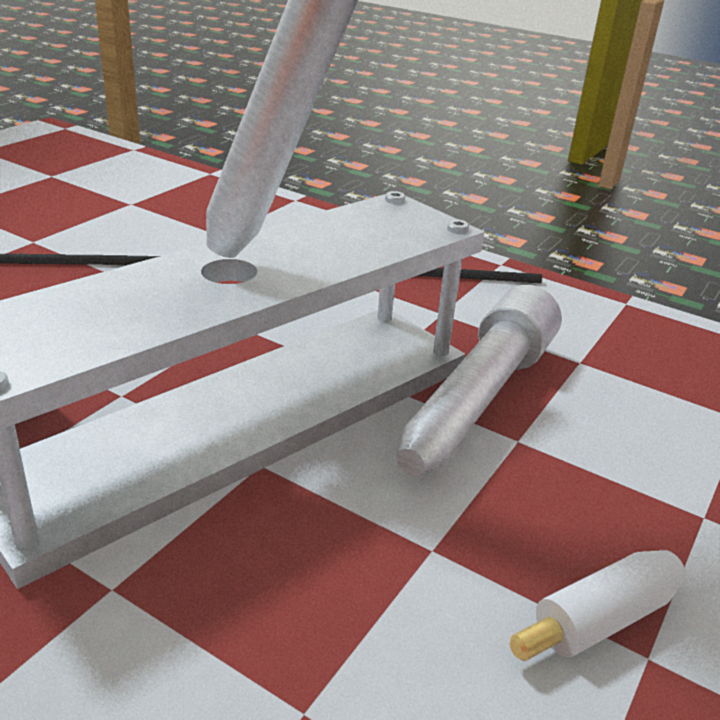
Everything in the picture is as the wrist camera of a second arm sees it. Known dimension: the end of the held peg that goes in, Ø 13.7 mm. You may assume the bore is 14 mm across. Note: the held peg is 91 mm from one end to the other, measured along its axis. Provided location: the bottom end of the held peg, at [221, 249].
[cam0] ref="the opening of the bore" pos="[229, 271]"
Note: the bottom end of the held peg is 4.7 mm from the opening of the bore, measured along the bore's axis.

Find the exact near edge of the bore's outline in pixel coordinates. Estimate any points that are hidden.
[229, 284]
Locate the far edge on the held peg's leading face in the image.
[221, 242]
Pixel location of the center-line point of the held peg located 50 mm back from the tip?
[300, 56]
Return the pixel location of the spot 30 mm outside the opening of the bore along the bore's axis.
[225, 153]
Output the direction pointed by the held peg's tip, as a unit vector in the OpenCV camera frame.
[-0.42, 0.80, 0.43]
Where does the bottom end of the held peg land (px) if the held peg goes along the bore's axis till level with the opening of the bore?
[222, 266]
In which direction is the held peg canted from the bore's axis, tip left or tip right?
Left
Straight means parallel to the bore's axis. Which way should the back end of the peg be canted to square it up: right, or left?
It should be canted left.
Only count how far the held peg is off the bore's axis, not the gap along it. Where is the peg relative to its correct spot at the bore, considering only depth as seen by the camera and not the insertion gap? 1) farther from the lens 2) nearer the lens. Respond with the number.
1
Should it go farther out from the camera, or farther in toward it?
Farther in toward the camera, 2.6 mm.
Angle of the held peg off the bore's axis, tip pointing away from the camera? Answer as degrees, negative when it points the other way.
-1
